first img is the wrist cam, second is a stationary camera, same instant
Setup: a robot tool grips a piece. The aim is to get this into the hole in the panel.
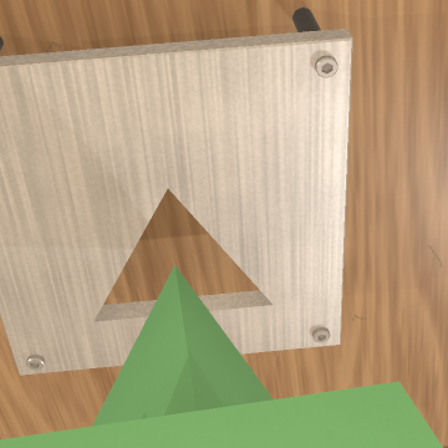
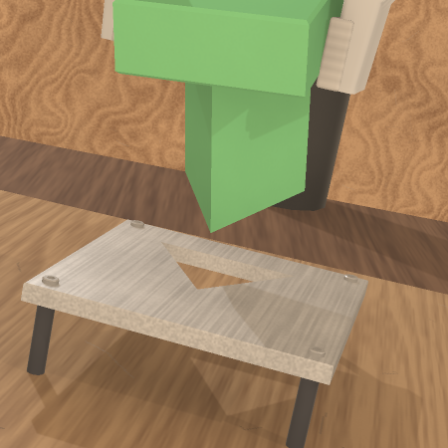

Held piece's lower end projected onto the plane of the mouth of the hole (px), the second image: x=219, y=265
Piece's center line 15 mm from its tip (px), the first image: x=187, y=415
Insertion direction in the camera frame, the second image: [-0.19, 0.95, 0.25]
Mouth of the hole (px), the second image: x=218, y=268
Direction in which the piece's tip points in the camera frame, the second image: [0.00, 0.86, 0.50]
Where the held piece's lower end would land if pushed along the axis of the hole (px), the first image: x=181, y=285
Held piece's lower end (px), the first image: x=181, y=366
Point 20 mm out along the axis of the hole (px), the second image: x=230, y=207
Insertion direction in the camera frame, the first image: [-0.06, -0.45, 0.89]
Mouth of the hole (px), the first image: x=178, y=275
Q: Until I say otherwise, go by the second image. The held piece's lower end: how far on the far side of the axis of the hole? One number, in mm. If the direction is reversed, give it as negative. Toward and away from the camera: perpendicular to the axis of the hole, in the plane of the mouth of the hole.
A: 3.5
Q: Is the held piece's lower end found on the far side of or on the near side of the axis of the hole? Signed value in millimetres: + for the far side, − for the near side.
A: 3.5
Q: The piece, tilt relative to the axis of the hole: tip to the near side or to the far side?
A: Far side
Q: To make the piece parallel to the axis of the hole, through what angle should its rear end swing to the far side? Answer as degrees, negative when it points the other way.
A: 17
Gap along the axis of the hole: 22.4 mm
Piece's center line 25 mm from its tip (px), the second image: x=235, y=124
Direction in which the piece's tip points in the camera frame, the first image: [-0.15, -0.15, 0.98]
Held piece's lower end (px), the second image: x=233, y=197
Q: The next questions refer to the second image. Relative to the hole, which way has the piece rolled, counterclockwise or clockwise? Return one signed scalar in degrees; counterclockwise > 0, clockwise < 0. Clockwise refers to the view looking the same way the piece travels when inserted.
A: -3
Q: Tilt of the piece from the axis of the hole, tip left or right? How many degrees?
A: Right, 9°
